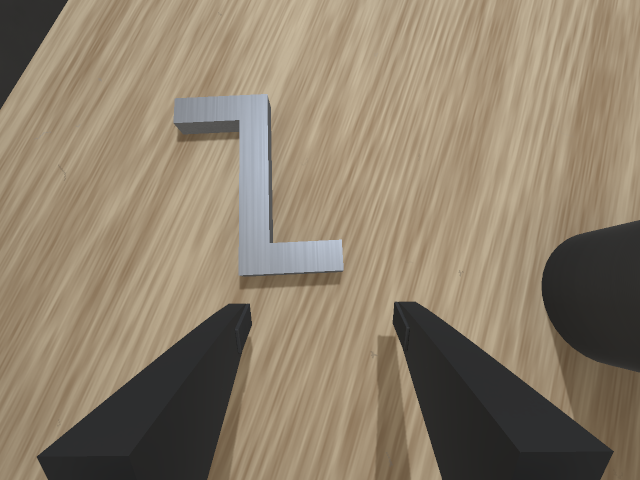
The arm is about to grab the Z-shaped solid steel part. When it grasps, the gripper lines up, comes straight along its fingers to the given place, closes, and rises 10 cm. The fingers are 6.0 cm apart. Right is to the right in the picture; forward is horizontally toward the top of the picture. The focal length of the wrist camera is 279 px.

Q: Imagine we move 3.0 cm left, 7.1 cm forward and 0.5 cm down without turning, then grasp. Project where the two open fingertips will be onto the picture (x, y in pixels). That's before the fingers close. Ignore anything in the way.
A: [200, 163] and [322, 162]

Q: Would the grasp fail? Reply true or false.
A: true

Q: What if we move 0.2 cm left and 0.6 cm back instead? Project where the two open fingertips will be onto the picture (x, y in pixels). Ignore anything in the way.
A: [246, 329] and [389, 327]
